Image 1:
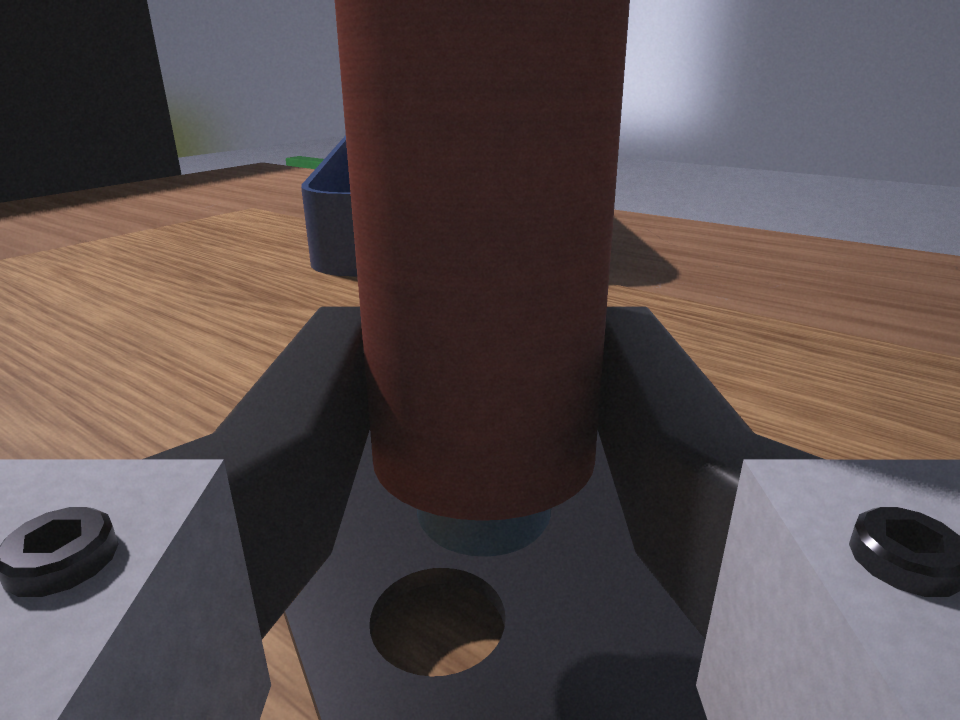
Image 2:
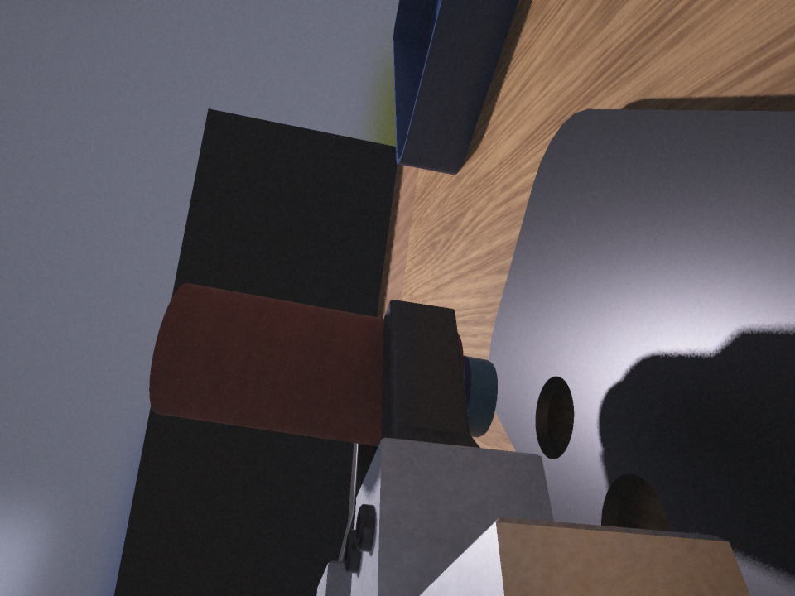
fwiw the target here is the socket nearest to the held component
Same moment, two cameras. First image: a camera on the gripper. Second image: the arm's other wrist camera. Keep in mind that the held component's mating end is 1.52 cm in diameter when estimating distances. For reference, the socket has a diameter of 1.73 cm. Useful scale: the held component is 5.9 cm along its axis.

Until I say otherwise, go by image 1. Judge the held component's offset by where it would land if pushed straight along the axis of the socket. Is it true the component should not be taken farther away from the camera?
No

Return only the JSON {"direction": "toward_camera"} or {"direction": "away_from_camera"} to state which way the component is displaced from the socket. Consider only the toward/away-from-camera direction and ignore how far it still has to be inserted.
{"direction": "toward_camera"}

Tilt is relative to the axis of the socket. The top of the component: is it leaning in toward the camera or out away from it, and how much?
Out away from the camera, 3 degrees

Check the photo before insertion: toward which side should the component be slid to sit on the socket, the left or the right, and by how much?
The left, 5.8 mm
